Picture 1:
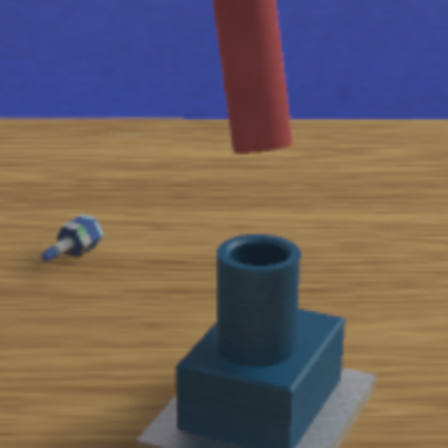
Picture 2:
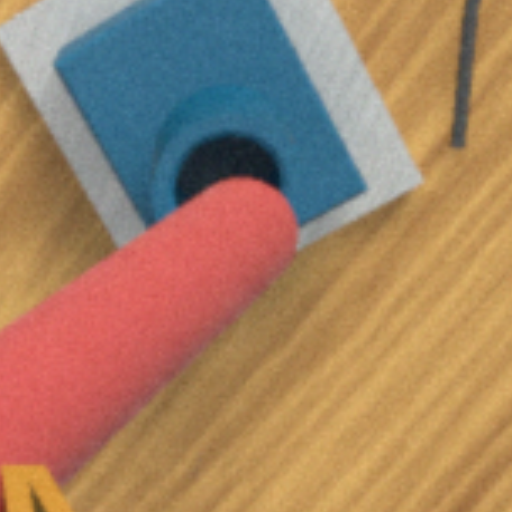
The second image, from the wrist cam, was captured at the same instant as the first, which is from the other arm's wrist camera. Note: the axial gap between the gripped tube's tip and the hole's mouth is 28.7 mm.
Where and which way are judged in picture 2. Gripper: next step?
Swing the gripped tube's tail end 16° to the right, pivoting on its tip. Shift the gripped tube 0.8 mm to the left. Then guide it straight in.
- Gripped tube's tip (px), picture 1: (262, 148)
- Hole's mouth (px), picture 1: (258, 251)
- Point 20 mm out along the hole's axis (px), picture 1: (260, 179)
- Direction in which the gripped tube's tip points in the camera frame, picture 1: [0.14, 0.94, 0.32]
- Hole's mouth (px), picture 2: (227, 190)
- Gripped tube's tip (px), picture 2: (240, 236)
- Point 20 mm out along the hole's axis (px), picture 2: (232, 220)
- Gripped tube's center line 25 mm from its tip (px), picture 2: (188, 278)
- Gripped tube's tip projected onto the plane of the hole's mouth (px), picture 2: (233, 192)
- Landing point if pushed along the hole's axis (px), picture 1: (259, 252)
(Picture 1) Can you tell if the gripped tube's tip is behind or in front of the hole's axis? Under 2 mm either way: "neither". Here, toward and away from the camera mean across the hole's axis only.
neither
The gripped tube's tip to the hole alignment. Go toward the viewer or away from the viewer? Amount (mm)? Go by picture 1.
0.8 mm away
